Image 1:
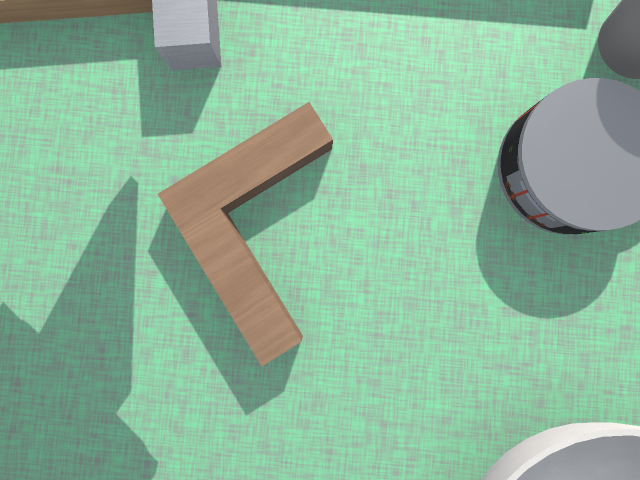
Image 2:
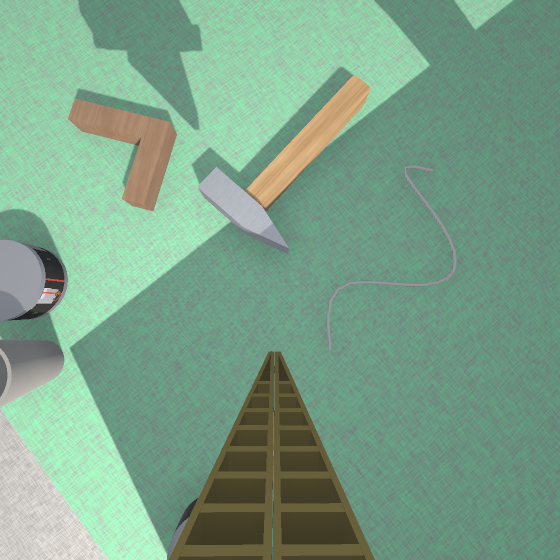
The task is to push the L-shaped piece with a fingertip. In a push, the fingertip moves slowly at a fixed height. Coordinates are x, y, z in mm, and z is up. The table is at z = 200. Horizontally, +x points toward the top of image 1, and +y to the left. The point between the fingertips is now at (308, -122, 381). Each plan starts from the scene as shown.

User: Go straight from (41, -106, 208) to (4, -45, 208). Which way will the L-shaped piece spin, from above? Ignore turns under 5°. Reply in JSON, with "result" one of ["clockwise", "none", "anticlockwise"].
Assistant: {"result": "none"}

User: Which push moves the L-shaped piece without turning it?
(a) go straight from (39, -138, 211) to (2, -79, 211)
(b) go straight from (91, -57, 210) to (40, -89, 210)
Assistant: (b)

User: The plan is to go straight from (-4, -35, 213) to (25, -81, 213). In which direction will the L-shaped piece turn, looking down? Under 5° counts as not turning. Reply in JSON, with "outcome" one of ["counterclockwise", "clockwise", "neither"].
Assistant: {"outcome": "neither"}

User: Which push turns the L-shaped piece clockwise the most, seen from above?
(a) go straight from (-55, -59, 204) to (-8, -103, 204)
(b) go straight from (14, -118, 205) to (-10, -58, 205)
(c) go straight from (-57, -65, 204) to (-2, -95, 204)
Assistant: (b)
